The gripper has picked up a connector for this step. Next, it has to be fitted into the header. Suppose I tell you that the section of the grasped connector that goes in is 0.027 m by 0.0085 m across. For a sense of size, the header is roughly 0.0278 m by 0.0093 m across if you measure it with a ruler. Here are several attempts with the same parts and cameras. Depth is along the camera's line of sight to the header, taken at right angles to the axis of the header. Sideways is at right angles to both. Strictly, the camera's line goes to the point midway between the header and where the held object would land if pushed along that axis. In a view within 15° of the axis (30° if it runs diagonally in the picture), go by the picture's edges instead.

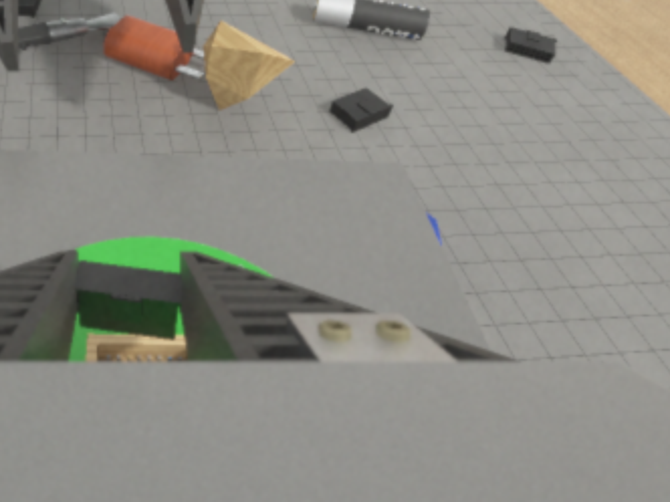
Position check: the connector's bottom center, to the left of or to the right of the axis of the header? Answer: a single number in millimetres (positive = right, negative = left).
-5.6
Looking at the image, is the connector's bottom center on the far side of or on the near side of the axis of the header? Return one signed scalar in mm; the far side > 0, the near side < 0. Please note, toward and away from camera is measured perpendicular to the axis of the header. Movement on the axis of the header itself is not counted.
4.6
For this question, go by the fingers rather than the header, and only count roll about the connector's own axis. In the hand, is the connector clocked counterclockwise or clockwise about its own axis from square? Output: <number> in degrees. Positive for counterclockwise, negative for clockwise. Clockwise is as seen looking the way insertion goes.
-8.6
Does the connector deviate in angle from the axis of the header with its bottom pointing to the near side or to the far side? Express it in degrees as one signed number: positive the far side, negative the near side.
-0.9
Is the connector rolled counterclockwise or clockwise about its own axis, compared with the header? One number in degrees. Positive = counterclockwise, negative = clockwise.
-8.6
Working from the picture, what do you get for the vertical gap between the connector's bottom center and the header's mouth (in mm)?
12.2 mm

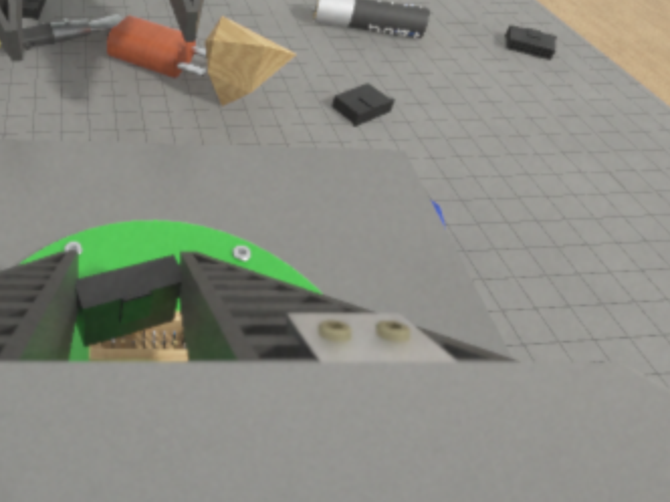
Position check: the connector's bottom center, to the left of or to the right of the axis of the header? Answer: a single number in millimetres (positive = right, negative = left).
-7.0
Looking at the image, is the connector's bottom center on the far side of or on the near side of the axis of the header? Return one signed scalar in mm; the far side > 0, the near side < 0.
-0.8
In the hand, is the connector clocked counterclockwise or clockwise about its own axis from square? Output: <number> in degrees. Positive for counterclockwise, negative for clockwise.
20.2
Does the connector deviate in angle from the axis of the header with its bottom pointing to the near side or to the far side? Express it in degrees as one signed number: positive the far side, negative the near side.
-1.2
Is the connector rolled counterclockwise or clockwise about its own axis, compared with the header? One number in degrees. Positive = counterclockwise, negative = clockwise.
20.2
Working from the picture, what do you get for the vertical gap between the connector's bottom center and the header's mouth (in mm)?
6.7 mm

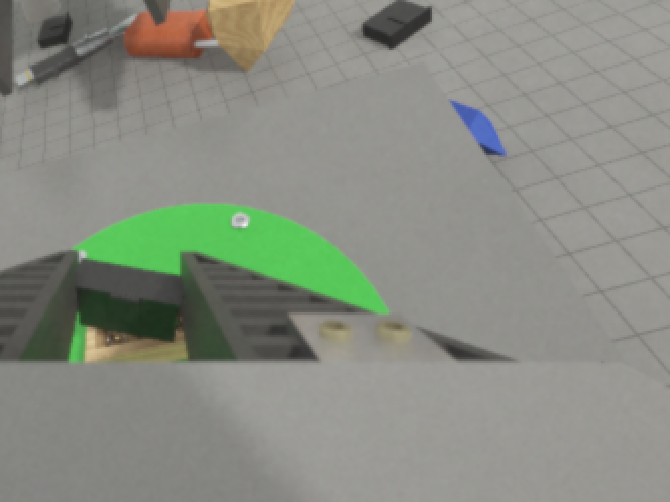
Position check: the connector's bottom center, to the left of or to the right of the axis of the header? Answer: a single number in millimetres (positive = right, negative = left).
-2.0
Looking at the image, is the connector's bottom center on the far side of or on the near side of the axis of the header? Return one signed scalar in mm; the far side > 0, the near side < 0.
-0.4
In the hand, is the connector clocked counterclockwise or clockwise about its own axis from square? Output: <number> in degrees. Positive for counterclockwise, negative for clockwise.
-11.7
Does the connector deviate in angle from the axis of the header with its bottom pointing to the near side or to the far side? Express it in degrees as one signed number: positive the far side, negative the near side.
10.5
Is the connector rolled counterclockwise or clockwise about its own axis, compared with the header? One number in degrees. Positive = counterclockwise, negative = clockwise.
-12.1
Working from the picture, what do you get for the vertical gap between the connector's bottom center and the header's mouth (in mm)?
5.3 mm

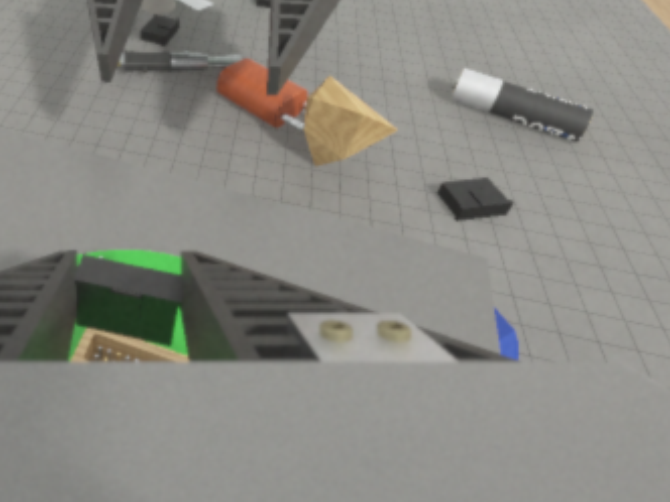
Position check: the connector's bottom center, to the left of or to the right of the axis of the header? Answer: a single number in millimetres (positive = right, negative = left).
-1.8
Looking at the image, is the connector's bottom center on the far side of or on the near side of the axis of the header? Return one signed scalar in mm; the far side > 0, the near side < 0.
-1.5
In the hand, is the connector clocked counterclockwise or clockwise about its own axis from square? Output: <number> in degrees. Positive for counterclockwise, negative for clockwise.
-11.9
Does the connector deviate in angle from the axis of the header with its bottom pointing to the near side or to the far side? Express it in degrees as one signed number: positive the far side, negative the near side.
-4.2
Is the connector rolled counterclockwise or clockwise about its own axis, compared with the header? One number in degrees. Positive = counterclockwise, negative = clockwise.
7.8
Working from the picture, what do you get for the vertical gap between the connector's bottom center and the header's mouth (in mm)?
21.2 mm
